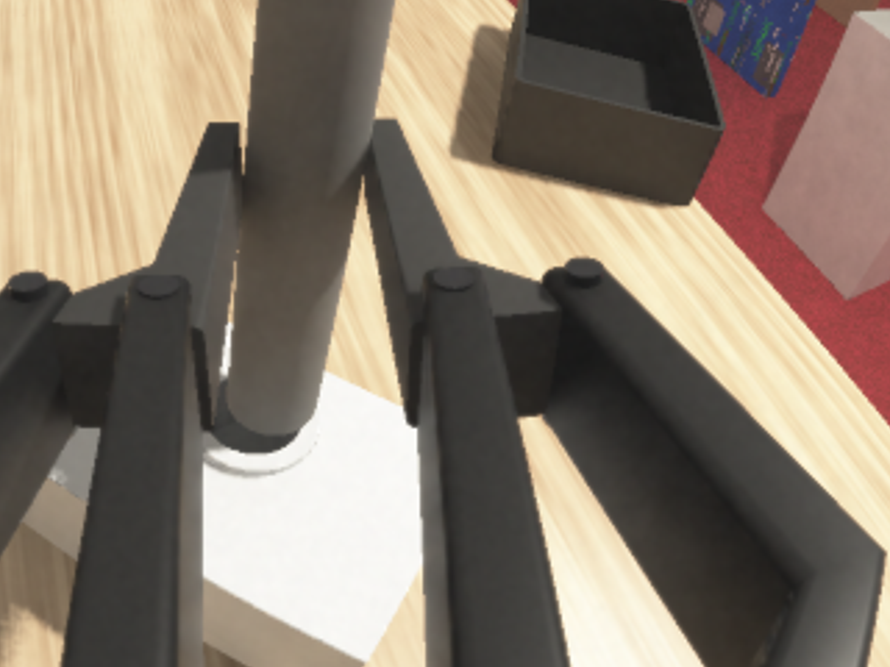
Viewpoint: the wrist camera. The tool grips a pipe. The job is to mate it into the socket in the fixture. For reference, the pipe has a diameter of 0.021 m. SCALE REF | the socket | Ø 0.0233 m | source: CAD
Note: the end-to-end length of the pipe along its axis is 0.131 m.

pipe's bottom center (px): [272, 398]
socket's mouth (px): [253, 412]
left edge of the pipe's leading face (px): [227, 391]
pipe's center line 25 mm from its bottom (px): [281, 332]
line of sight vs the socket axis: 34°
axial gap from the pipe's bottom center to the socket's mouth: 3 mm
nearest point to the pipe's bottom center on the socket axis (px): [254, 406]
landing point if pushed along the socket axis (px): [271, 404]
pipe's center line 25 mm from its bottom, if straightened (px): [283, 332]
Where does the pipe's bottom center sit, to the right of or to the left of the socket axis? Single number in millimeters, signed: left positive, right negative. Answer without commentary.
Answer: -4
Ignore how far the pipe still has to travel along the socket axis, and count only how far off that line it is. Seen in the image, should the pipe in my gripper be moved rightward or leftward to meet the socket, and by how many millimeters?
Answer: Leftward, 4 mm
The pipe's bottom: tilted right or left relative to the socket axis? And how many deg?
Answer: 1° right
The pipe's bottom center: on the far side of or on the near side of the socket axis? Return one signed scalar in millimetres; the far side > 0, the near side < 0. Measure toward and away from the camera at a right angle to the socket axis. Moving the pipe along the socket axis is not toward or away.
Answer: +3
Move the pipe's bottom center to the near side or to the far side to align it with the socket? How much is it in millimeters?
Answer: 3 mm to the near side
